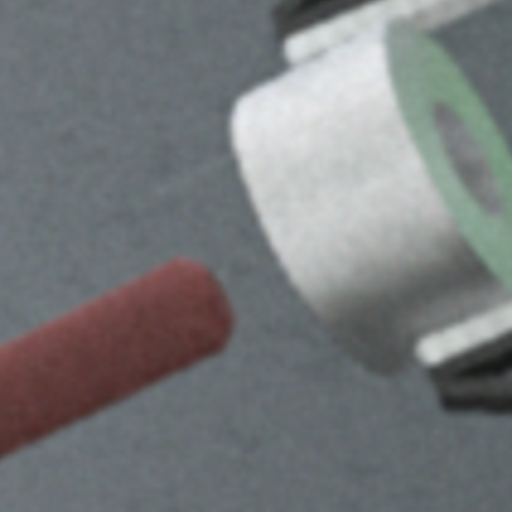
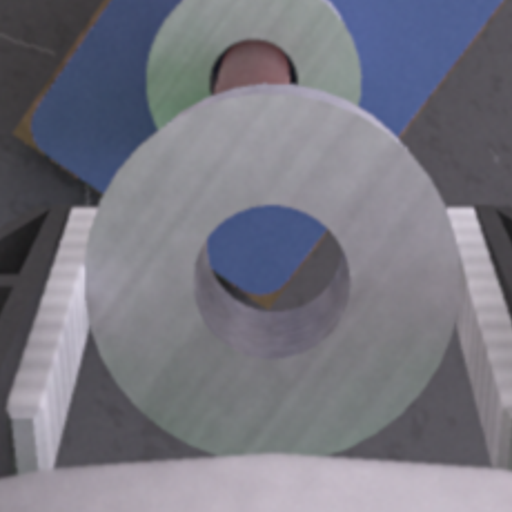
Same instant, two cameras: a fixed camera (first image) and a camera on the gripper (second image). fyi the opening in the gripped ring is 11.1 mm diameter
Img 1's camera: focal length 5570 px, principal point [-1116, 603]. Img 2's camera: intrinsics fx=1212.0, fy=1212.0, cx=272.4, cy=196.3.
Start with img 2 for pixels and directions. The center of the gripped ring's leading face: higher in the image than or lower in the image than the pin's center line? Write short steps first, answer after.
Leading end at [274, 246], pin at [245, 162]
Gap along the axis ≈ 8.2 mm
Pushed straight on, it lands at [274, 219]
Its miss has a component of 56.9 px down in the image
Scale that way ≈ 11.02 px/mm
Offset = 56.9 / 11.02 = 5.2 mm
Answer: lower

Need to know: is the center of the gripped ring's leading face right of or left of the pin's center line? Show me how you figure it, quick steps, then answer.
Leading end at [274, 246], pin at [245, 162]
Gap along the axis ≈ 8.2 mm
Pushed straight on, it lands at [274, 219]
Its miss has a component of 28.2 px right
Scale that way ≈ 11.35 px/mm
Offset = 28.2 / 11.35 = 2.5 mm
Answer: right

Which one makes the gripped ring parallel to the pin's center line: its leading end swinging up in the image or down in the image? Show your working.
Leading end at [274, 246]
10 mm back along its center line: [272, 270]
If it were straight, that would be at [274, 284]
The difference has a component of 13.2 px up in the image
At about 12.9 px/mm, that's 13.2 / 12.9 = 1.0 mm
Its rear end leans asin(1.0 / 10) = 6° that way, so its leading end points down in the image
Answer: up
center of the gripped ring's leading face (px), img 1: [317, 237]
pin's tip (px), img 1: [220, 294]
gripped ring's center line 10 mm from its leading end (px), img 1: [423, 182]
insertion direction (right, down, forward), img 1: [-0.80, 0.42, 0.42]
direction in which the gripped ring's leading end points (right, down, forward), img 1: [-0.75, 0.42, 0.51]
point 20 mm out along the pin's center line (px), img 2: [239, 223]
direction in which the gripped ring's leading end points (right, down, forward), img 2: [0.02, -0.14, 0.99]
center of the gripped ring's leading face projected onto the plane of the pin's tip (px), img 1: [228, 281]

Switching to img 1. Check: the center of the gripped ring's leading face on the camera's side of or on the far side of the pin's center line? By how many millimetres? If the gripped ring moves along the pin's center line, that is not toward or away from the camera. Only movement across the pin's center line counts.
far side, 5.7 mm
